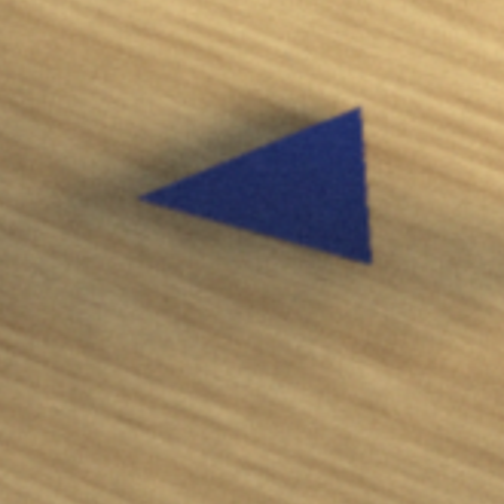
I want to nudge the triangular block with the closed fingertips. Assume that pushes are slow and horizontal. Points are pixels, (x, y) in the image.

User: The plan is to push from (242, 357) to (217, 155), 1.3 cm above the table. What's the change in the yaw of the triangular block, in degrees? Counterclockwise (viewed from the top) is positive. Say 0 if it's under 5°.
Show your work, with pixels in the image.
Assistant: In the image, it goes mostly up.
The center of mass is at (289, 191).
The push's line passes left of the center of mass.
Pushing up, left of the center of mass, turns it clockwise.
Answer: -42
